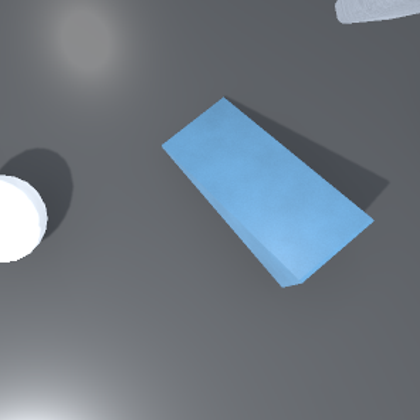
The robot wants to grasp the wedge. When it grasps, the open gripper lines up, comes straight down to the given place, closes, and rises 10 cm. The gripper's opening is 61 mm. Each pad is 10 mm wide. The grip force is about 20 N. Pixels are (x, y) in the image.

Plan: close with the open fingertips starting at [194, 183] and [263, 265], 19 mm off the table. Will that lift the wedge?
No.
